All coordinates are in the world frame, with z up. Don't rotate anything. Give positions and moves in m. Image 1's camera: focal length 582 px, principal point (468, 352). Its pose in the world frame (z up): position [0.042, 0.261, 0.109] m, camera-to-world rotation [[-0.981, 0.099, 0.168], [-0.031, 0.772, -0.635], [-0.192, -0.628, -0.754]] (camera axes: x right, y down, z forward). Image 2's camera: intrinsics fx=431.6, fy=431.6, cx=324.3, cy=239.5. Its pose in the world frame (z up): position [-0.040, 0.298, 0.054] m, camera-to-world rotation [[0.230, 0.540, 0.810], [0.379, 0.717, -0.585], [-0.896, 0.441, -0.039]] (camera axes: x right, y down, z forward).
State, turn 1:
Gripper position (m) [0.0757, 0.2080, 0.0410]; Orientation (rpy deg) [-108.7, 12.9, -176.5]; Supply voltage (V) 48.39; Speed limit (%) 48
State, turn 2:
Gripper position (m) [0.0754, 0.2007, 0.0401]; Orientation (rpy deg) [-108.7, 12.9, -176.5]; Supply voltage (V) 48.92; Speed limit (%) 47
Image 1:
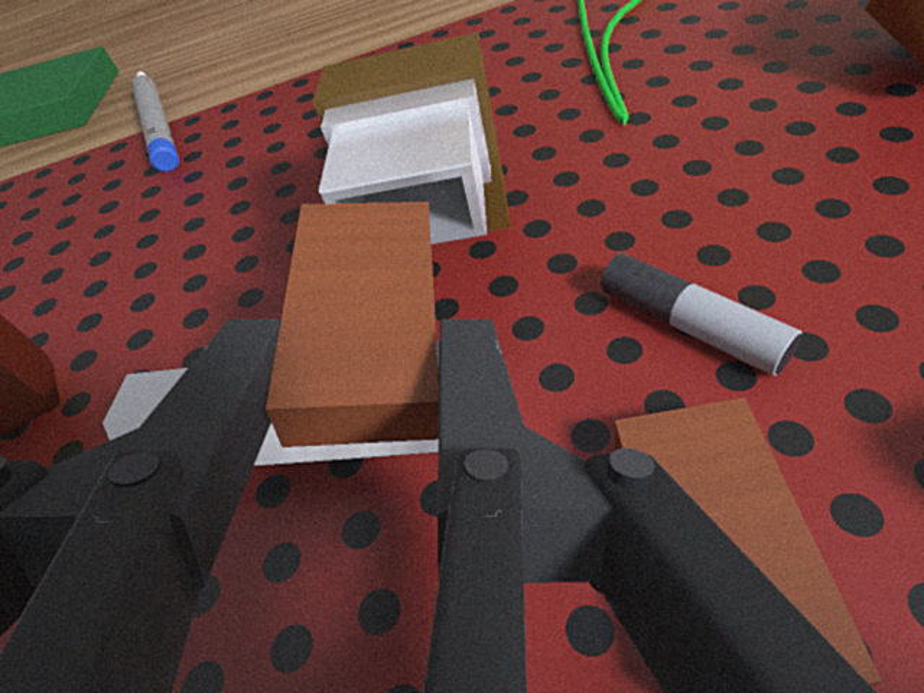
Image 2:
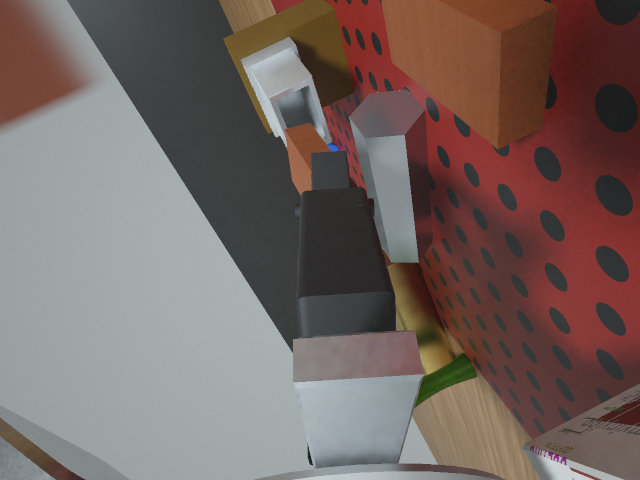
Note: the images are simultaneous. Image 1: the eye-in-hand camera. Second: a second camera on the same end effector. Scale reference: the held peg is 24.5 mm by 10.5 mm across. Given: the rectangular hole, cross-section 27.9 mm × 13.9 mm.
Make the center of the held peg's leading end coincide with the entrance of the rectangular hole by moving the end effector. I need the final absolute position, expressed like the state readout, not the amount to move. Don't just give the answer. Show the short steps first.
Now at [0.0754, 0.2007, 0.0401]
Move by [-0.0049, -0.0107, -0.0066]
x: 0.0754 - 0.0049 = 0.0705
y: 0.2007 - 0.0107 = 0.1900
z: 0.0401 - 0.0066 = 0.0335
Answer: [0.0705, 0.1900, 0.0335]
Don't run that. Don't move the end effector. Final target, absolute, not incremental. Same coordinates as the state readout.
[0.0754, 0.2007, 0.0401]
